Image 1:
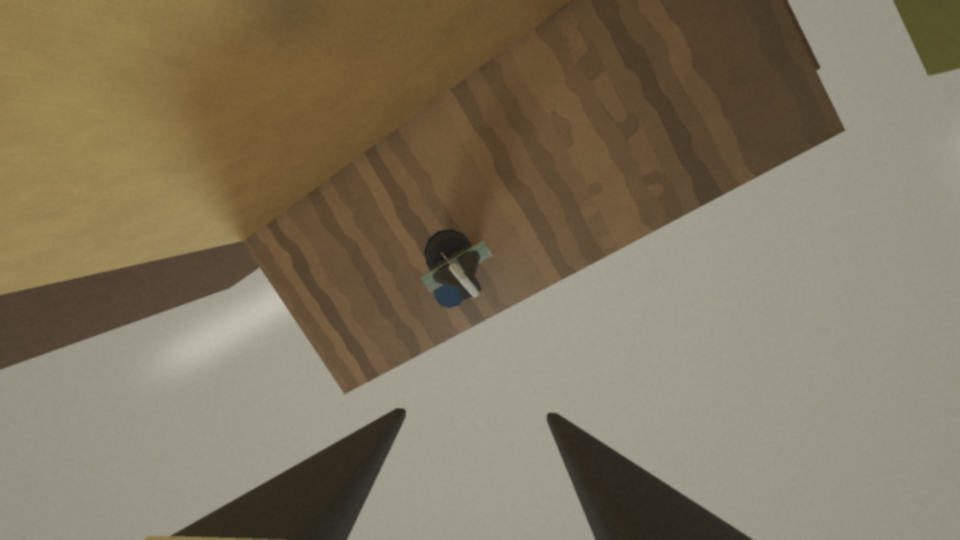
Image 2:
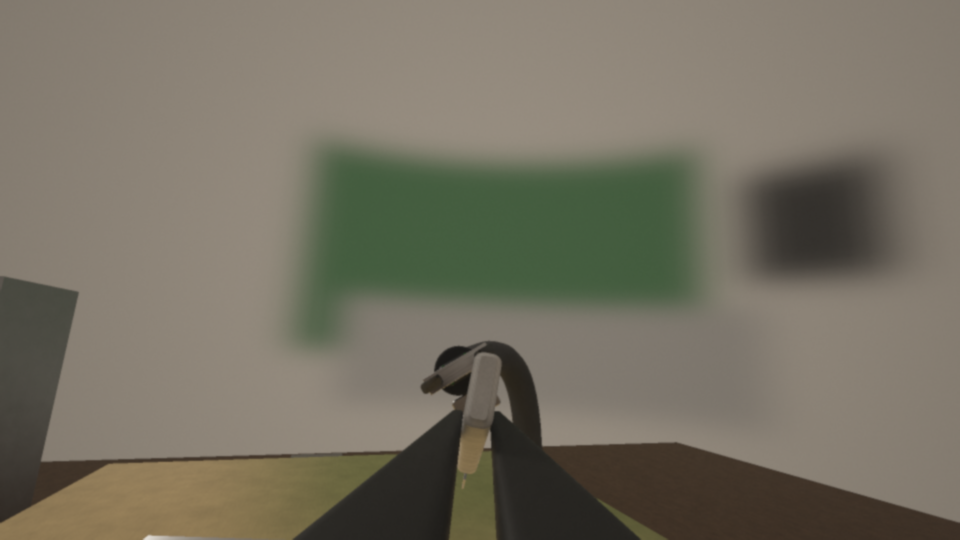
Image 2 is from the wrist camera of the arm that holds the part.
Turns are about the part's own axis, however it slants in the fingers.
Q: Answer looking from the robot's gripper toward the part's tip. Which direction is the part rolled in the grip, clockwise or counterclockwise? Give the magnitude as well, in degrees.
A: Clockwise, 9°
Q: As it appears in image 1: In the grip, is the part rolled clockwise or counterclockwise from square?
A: Counterclockwise
